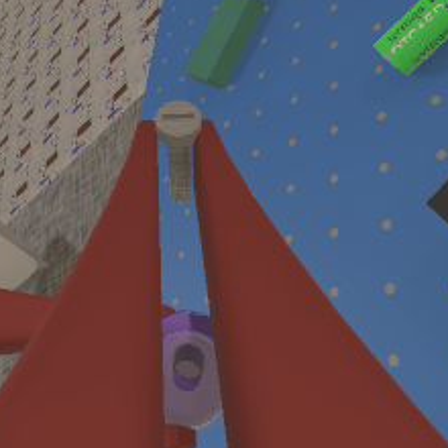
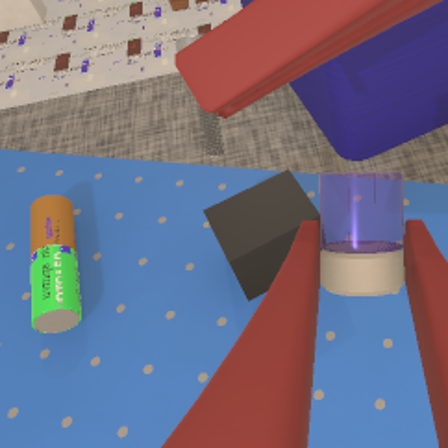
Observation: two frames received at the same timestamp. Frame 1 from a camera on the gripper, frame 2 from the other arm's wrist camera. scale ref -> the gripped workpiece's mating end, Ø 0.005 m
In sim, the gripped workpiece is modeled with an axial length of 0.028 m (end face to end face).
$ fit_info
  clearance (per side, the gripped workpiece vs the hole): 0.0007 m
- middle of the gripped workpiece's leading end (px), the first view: x=180, y=195
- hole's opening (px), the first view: x=189, y=360
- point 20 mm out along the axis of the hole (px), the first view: x=193, y=337
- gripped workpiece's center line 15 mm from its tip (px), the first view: x=179, y=156
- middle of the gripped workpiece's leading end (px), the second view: x=216, y=157
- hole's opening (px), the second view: x=361, y=172
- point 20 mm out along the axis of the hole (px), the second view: x=360, y=88
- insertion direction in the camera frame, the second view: [0.01, 1.00, 0.01]
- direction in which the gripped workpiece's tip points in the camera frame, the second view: [0.16, 0.99, 0.05]
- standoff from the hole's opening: 3.9 mm
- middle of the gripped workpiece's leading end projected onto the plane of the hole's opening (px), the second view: x=216, y=173
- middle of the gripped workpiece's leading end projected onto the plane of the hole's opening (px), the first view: x=180, y=202

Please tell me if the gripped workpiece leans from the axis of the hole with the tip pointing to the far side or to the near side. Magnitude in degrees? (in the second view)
1° to the far side

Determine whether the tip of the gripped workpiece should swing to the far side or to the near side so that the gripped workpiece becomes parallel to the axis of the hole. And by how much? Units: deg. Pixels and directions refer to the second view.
1° to the near side

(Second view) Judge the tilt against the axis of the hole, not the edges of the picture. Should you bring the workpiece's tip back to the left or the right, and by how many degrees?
The left, 9°

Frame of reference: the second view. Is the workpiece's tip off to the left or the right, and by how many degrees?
The right, 9°

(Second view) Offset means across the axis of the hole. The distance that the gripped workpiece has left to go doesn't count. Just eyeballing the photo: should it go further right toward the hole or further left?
It should go further right.

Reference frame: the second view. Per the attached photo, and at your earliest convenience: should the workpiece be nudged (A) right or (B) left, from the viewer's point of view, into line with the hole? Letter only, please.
A

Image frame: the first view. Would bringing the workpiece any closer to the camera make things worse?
No

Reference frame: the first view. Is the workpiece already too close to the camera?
No
